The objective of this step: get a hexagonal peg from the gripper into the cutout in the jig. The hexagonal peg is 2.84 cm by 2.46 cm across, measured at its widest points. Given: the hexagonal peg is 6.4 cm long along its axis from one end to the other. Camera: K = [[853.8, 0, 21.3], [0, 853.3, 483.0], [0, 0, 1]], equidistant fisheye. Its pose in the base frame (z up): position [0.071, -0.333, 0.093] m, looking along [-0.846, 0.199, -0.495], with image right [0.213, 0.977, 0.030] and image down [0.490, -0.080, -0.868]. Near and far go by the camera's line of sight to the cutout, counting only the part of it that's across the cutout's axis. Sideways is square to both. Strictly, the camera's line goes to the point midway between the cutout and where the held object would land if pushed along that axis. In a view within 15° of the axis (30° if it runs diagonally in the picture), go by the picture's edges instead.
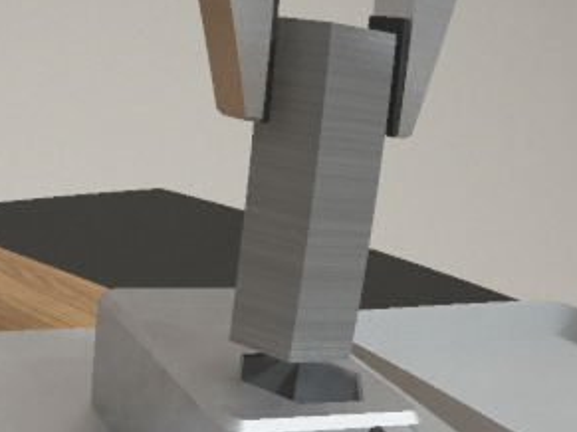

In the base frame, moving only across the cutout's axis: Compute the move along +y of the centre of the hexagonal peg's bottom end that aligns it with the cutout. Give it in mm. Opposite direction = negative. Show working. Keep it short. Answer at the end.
Move right ≈ 3.6 mm, along [0.53, 0.84, 0.00]
Move farther from the camera ≈ -1.9 mm, along [-0.84, 0.53, 0.00]
y: 3.6 × 0.84 + -1.9 × 0.53 = 2.0 mm
Final answer: 2.0

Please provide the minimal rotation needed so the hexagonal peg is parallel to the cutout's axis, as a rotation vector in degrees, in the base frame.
[0, 0, 0]

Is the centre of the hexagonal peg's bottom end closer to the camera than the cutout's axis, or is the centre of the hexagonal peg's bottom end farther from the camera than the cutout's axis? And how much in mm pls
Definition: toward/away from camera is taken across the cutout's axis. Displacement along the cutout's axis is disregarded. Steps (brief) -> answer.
Lower end at (289,339), cutout at (300,376)
Gap along the axis ≈ 6.8 mm
Pushed straight in, it lands at (284,369)
Its miss has a component of 3.1 px farther from the camera
Scale that way ≈ 1.66 px/mm
Offset = 3.1 / 1.66 = 1.9 mm
Final answer: 1.9 mm farther

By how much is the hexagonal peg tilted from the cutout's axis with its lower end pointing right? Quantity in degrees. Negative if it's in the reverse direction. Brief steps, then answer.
Lower end at (289,339)
50 mm back along its center line: (321,97)
If it were straight, that would be at (321,97)
The difference has a component of 0.0 px right
At about 5.2 px/mm, that's 0.0 / 5.2 = 0.0 mm
Its top leans asin(0.0 / 50) = 0° that way
Final answer: 0

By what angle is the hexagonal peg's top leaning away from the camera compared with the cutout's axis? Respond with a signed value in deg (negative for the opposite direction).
0

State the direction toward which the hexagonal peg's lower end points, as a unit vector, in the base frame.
[0.00, 0.00, -1.00]

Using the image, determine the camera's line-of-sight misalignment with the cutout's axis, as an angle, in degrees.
70
